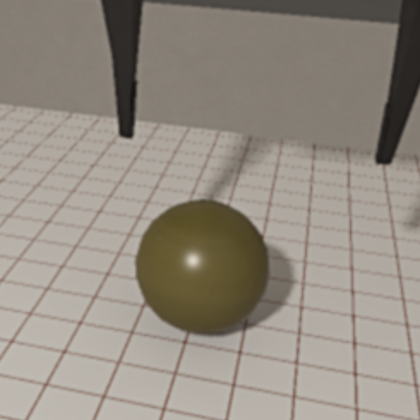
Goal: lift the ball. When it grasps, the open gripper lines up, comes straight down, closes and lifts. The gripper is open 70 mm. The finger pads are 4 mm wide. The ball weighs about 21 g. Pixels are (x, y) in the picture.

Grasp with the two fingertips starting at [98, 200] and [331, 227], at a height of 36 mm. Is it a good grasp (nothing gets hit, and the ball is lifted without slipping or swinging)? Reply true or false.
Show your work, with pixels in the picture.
Way in: clear.
The fingers overlap it by 4 mm from their tips.
They meet a corner or a slope.
That's too steep for friction to hold.
Answer: false
